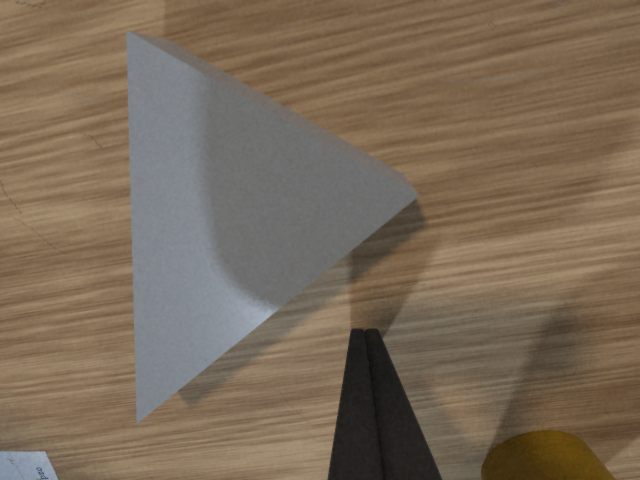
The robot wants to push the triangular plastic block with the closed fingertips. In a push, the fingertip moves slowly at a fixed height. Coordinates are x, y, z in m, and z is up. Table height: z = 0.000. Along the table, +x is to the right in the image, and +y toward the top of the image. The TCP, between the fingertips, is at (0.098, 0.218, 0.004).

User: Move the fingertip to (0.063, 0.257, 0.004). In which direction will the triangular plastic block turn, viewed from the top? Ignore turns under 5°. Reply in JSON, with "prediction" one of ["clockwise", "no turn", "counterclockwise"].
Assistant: {"prediction": "no turn"}

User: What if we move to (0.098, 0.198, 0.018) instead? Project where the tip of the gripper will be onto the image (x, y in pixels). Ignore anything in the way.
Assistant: (365, 423)
